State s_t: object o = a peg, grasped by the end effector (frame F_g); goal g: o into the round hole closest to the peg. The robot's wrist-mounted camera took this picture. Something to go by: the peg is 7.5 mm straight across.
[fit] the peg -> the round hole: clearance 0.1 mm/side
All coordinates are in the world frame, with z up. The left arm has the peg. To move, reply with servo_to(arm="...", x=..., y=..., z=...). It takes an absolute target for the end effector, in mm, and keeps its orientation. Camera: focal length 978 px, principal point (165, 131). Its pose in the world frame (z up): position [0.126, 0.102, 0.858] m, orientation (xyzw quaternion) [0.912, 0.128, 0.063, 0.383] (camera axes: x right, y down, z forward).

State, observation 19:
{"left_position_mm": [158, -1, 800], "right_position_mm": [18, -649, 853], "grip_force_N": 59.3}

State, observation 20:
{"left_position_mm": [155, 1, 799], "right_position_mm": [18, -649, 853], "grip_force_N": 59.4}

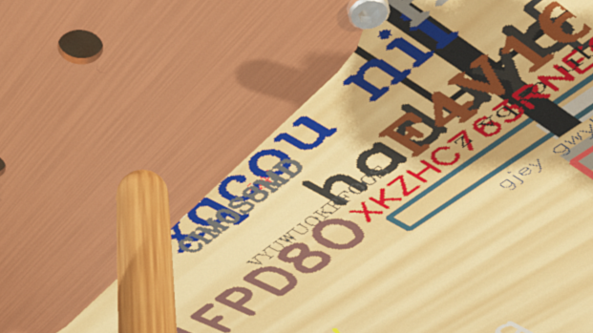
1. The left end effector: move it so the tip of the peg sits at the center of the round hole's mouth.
servo_to(arm="left", x=145, y=-3, z=769)
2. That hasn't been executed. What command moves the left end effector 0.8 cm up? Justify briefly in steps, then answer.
Now at [155, 1, 799]
Move by [0, 0, 8]
x: 155 + 0 = 155
y: 1 + 0 = 1
z: 799 + 8 = 807
=> servo_to(arm="left", x=155, y=1, z=807)
